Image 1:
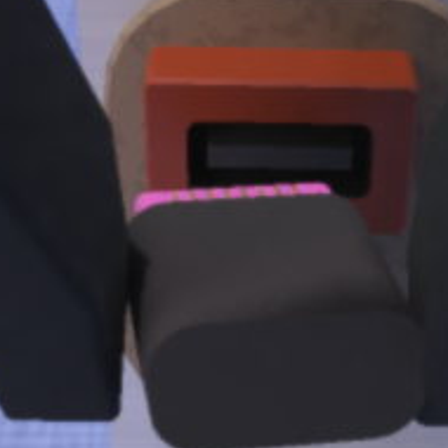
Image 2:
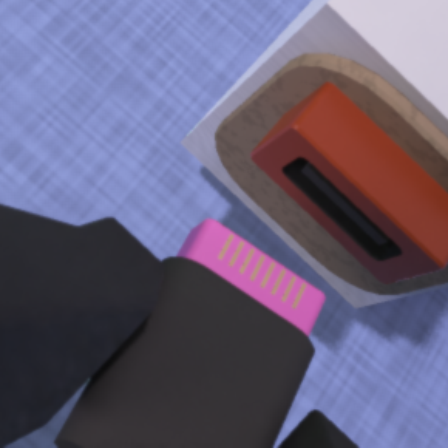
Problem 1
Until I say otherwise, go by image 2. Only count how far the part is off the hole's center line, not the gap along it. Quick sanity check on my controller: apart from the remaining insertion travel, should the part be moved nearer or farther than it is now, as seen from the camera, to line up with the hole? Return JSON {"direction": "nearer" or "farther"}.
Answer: {"direction": "farther"}
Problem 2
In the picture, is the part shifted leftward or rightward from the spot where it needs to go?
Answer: It's shifted leftward.
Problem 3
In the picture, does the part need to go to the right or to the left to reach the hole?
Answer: It needs to go to the right.
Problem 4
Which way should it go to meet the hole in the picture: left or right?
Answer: Right
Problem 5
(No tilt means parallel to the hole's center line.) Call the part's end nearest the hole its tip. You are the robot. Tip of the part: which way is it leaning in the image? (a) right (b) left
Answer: b
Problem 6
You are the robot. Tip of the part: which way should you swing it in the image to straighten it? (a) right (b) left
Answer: a
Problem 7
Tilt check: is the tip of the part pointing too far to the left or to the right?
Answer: left
